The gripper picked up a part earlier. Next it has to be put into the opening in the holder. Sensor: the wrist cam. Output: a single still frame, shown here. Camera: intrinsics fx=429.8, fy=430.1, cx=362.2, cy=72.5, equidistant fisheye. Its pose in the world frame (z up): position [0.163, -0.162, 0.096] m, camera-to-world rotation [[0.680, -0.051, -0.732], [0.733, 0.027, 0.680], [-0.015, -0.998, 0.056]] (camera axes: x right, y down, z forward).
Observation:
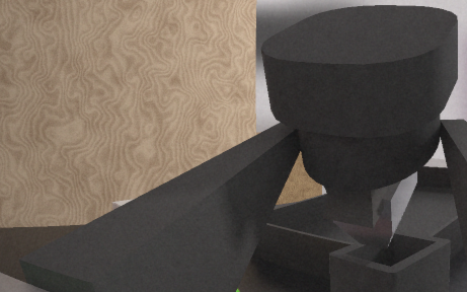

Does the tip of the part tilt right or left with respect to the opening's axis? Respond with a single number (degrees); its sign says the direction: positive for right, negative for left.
2
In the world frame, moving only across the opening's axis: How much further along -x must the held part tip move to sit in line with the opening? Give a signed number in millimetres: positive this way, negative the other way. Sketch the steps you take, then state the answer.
Move right ≈ 4.0 mm, along [0.72, 0.70, 0.00]
Move farther from the camera ≈ 2.1 mm, along [-0.70, 0.72, 0.00]
x: 4.0 × 0.72 + 2.1 × -0.7 = 1.4 mm
Answer: -1.4
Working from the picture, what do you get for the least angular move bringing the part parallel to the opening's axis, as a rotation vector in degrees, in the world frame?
[-19, -15, 0]
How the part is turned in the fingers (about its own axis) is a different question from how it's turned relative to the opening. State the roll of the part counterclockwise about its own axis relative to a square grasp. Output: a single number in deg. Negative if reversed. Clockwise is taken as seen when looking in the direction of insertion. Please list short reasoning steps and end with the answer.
Across its tip, its midline runs from (367, 231) to (393, 236)
Square in the fingers, that would run from (366, 233) to (393, 233)
So it's rolled about 17° clockwise
Answer: -17
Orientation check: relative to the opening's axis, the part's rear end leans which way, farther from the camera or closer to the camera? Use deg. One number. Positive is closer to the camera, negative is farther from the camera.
24
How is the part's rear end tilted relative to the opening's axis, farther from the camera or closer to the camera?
Closer
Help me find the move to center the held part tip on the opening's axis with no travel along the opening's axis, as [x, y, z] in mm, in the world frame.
[1.4, 4.2, 0.0]
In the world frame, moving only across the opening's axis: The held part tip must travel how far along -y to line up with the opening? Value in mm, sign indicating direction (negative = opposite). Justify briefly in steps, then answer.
Move right ≈ 4.0 mm, along [0.72, 0.70, 0.00]
Move farther from the camera ≈ 2.1 mm, along [-0.70, 0.72, 0.00]
y: 4.0 × 0.7 + 2.1 × 0.72 = 4.3 mm
Answer: -4.3
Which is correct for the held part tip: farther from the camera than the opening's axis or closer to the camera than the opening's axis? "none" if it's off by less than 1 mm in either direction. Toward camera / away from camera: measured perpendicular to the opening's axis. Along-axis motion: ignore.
Closer
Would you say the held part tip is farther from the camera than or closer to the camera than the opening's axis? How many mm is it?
Closer, 2.1 mm
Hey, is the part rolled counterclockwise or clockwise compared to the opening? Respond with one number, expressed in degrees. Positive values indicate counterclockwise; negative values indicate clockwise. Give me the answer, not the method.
17
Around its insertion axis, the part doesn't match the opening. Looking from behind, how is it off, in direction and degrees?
Counter-clockwise by 17°
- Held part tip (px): (380, 233)
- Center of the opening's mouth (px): (392, 248)
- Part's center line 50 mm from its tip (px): (370, 94)
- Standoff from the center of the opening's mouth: 6.0 mm
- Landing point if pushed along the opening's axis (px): (380, 250)
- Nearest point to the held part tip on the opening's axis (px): (392, 231)
